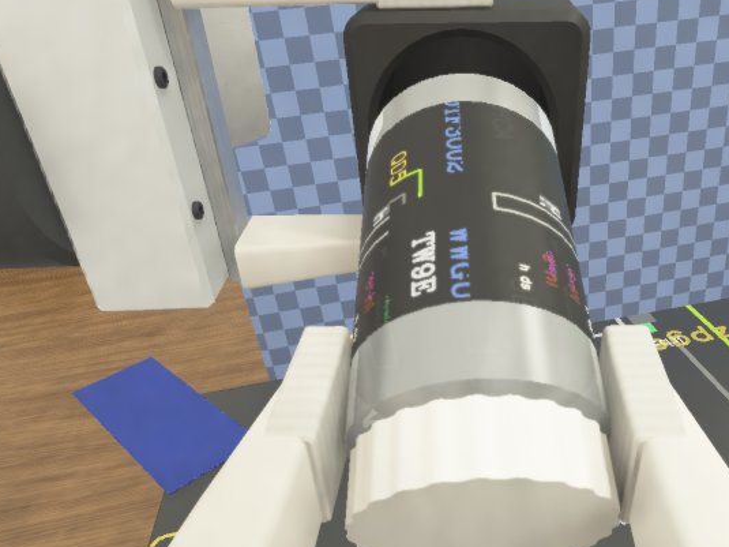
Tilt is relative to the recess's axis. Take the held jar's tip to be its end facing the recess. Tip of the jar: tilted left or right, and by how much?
Left by 5°
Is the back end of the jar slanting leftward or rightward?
It slants rightward.
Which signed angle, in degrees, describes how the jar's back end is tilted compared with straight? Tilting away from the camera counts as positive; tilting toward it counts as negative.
+19°
